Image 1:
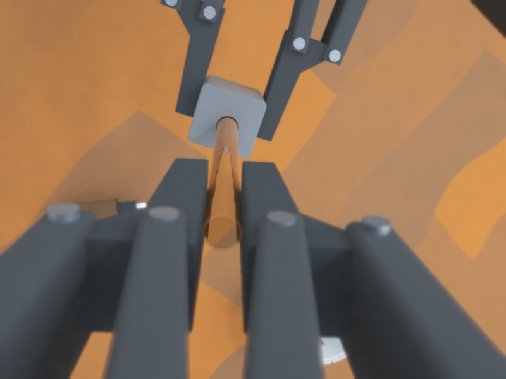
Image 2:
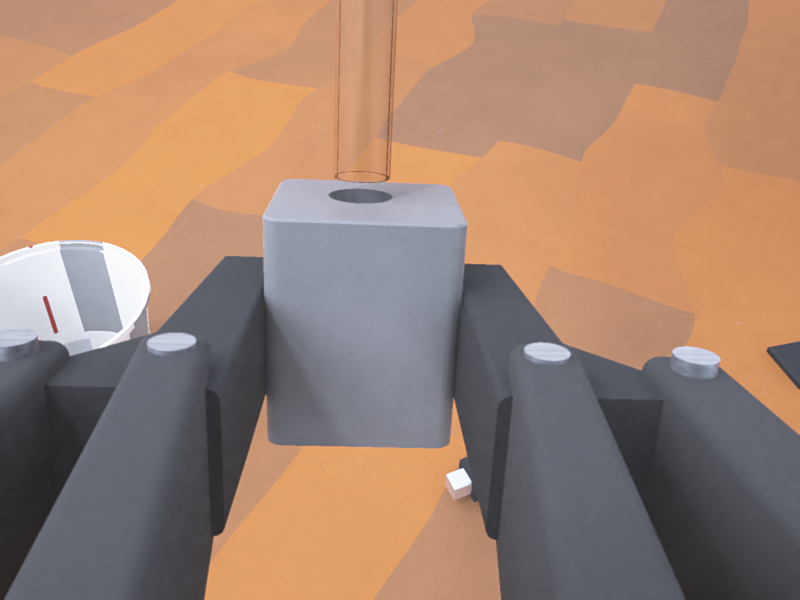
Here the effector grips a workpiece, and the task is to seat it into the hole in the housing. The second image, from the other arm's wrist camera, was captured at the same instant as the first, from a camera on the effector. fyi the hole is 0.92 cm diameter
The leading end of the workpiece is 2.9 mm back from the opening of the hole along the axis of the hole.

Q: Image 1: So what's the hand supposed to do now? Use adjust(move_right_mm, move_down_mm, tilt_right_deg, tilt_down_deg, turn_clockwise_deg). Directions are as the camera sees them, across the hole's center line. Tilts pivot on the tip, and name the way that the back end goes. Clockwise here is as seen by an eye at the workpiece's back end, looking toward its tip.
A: adjust(0.0, 0.5, 0, 0, 0)
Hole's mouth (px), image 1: (227,127)
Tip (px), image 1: (227,128)
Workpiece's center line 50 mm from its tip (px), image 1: (225,164)
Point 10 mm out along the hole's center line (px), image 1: (227,133)
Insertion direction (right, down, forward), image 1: [-0.05, -0.33, 0.94]
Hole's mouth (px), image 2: (360,195)
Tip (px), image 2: (361,176)
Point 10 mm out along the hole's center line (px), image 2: (362,125)
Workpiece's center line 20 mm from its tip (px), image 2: (366,27)
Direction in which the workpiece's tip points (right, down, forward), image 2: [-0.05, 0.93, 0.35]
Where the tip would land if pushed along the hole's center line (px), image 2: (361,196)
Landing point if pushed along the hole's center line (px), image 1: (227,126)

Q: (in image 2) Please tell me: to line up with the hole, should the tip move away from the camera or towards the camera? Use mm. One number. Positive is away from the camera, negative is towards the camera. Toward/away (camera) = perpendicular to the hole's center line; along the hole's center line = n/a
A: 0
